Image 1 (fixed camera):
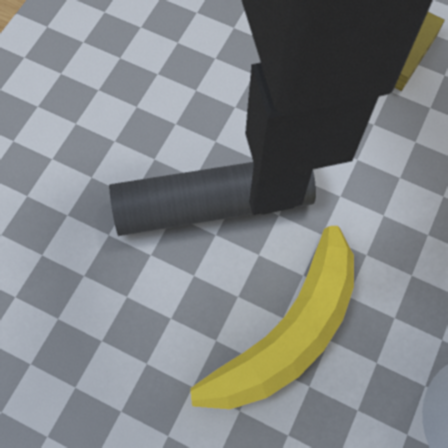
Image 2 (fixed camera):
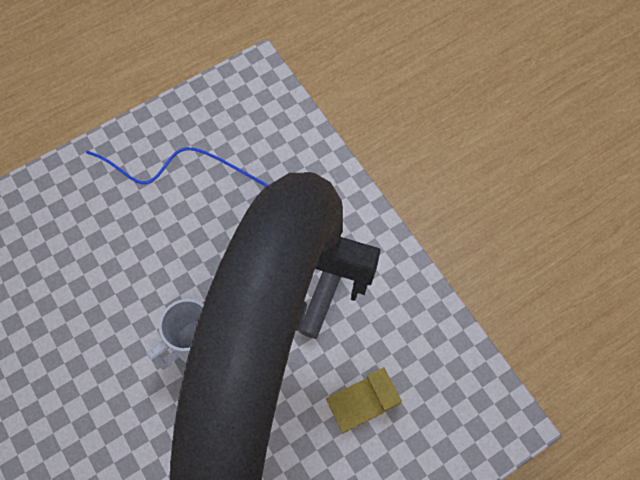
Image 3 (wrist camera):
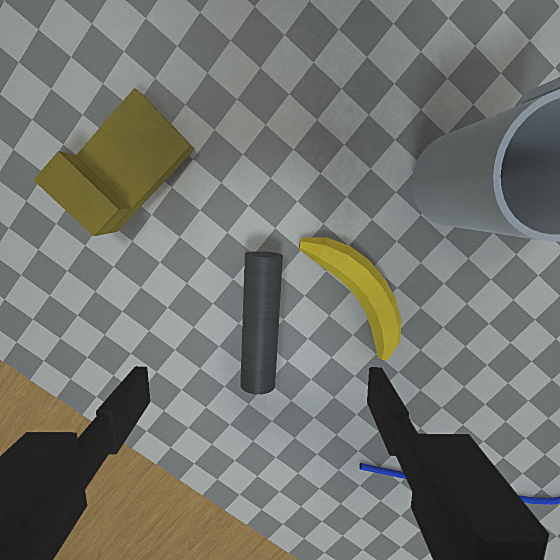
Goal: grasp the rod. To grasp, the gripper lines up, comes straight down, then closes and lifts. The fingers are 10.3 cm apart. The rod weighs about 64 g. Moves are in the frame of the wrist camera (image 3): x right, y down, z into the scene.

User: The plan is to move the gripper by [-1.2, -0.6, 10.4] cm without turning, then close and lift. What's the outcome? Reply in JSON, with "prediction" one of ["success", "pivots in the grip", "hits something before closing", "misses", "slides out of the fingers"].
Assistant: {"prediction": "slides out of the fingers"}

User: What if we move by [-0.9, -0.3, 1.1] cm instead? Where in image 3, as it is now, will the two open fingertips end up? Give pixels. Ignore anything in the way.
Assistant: [139, 373] and [344, 373]

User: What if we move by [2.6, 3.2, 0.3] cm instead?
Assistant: [205, 450] and [420, 450]

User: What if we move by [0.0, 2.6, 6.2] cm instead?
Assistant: [184, 396] and [343, 396]

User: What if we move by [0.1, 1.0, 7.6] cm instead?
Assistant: [191, 365] and [341, 366]

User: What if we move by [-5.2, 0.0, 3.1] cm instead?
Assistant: [76, 367] and [260, 368]

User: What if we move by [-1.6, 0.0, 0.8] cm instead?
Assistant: [122, 379] and [331, 380]

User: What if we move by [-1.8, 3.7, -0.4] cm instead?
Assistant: [106, 467] and [330, 468]
